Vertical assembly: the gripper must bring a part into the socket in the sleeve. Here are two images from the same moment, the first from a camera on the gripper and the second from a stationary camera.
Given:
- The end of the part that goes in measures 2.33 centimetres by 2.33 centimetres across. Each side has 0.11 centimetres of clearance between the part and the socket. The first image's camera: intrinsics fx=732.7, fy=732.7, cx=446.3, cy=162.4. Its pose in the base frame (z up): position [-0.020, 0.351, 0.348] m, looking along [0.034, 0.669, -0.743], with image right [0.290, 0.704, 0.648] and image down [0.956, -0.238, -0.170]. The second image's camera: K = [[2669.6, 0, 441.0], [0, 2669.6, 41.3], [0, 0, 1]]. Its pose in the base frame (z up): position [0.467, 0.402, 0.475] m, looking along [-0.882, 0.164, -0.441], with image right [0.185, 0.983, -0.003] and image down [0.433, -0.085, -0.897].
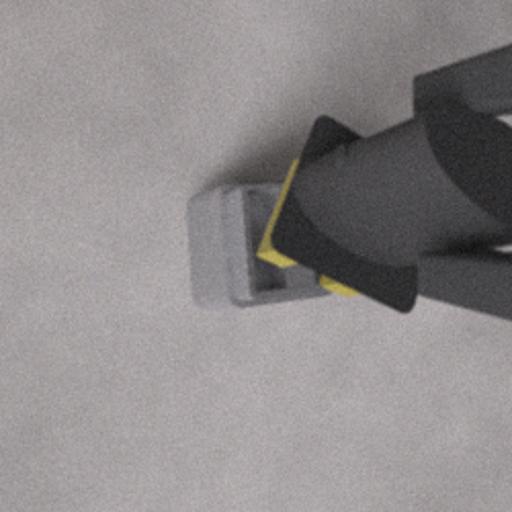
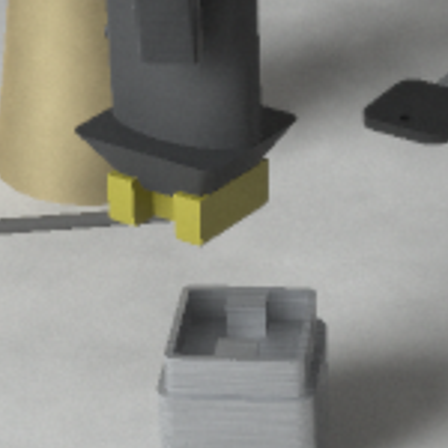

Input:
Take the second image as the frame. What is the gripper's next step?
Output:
Tilt the part's tail end 3 degrees towards the camera, pivoting on its tip. Twist it 29 degrees counterclockwise, as seen from its tail end. Move the part 9.6 mm right and 1.4 mm towards the camera. Then push it straight in.
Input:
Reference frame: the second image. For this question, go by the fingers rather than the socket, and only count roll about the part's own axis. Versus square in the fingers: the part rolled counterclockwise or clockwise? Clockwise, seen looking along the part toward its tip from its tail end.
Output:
Clockwise
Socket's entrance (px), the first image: (296, 237)
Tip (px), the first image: (316, 230)
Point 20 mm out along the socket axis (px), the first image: (338, 229)
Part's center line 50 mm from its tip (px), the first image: (461, 186)
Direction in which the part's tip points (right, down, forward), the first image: [-0.64, 0.22, 0.73]
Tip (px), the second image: (190, 212)
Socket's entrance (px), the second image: (241, 322)
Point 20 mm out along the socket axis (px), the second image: (238, 239)
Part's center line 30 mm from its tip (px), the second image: (184, 77)
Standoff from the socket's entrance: 26.3 mm
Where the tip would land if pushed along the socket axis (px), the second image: (195, 321)
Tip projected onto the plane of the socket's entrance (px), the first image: (263, 240)
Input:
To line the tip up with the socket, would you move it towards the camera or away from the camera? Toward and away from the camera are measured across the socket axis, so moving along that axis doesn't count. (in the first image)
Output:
Away
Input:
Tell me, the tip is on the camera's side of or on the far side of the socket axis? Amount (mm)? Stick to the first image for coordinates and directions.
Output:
Camera's side, 9.6 mm
